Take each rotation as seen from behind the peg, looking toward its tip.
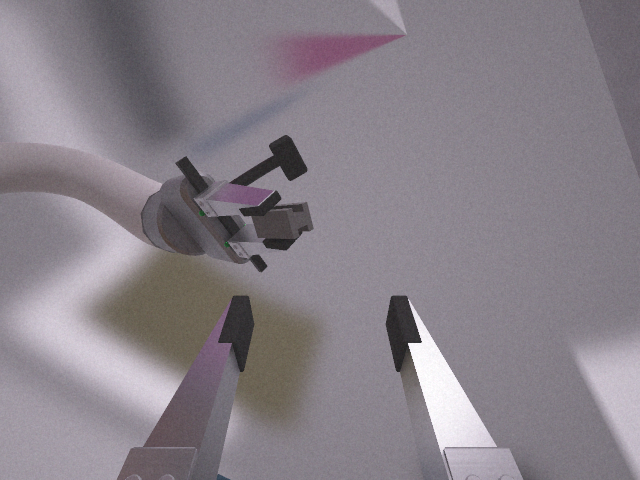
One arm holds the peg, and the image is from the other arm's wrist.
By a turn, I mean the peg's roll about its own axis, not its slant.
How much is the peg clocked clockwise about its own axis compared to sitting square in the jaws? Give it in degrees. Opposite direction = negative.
-20
